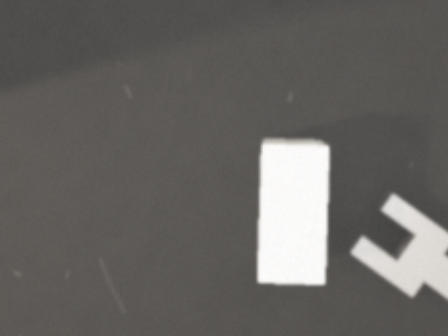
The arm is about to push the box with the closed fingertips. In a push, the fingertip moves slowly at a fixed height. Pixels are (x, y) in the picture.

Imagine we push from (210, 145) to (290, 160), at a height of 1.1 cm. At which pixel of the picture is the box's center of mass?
(291, 205)

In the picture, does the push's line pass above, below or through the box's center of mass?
Above it

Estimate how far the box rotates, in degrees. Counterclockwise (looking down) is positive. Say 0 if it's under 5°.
-37
